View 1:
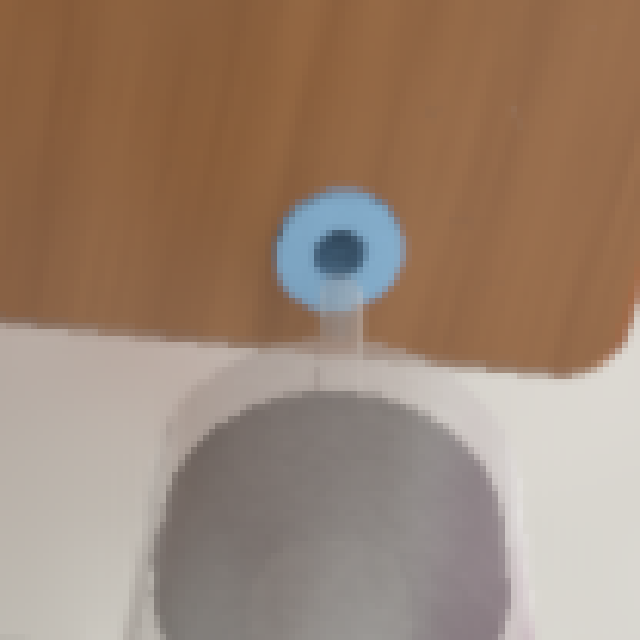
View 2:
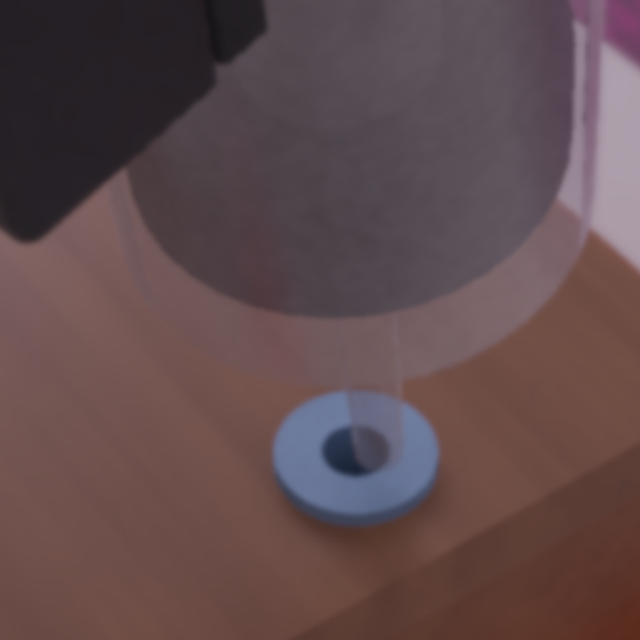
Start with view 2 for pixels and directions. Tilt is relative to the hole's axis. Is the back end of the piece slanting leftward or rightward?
It slants leftward.
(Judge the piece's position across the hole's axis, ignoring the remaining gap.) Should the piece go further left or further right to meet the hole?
left
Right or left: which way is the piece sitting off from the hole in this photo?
right
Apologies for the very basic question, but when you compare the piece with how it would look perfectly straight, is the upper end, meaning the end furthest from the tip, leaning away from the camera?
No
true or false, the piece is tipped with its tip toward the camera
false
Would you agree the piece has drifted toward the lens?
Yes
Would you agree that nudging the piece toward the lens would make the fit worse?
Yes
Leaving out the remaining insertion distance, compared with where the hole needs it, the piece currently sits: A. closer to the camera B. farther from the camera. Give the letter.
A
